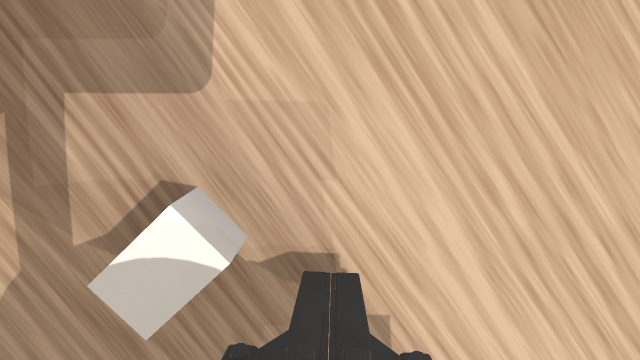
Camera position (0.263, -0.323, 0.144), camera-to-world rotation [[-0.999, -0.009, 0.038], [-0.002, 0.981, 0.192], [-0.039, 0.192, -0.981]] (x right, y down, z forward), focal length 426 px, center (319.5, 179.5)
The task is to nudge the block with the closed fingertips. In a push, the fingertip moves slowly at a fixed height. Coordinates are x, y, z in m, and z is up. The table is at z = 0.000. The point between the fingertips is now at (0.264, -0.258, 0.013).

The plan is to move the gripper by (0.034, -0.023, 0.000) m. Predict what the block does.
It slides, and turns counterclockwise by about 40° (seen from above).

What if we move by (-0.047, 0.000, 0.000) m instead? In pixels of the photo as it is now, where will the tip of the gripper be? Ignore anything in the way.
(474, 297)
